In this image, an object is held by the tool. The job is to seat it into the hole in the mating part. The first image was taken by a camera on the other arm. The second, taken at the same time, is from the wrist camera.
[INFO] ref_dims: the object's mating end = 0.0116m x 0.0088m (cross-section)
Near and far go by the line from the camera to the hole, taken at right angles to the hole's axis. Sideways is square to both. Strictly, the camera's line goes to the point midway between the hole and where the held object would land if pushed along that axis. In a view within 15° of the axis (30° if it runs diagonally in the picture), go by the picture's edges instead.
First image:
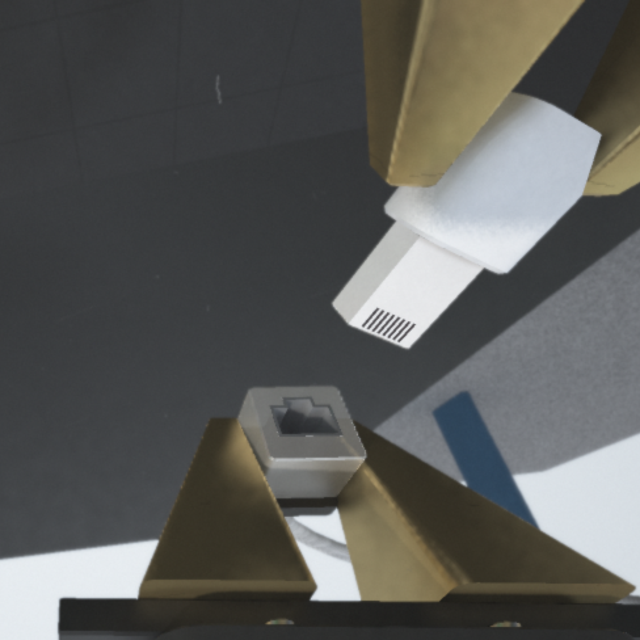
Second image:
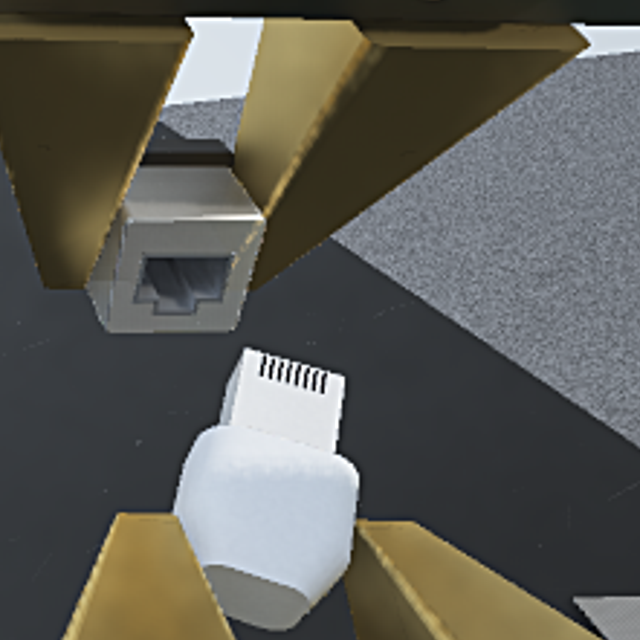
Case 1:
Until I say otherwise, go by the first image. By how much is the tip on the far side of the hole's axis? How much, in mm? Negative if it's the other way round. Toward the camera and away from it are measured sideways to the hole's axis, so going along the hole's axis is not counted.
-5.6
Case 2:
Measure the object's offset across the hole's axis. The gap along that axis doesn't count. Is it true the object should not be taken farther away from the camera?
No
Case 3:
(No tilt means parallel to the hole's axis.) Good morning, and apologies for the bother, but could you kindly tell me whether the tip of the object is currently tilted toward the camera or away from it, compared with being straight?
Toward
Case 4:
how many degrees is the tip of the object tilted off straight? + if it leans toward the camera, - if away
+24°
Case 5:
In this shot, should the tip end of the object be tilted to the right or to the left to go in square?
It should be tilted to the right.
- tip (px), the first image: x=368, y=326
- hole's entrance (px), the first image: x=305, y=420
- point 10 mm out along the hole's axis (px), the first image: x=321, y=390
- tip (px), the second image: x=285, y=379
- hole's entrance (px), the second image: x=183, y=278
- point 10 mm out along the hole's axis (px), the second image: x=203, y=316
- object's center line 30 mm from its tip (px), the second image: x=249, y=576
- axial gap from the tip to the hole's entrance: 32.2 mm
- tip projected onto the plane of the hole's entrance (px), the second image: x=205, y=245
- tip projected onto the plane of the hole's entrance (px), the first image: x=303, y=441
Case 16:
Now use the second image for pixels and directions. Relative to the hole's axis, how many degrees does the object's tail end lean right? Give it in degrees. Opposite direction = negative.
-26
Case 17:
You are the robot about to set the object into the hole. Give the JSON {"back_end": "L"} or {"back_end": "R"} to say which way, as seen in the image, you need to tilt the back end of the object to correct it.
{"back_end": "R"}
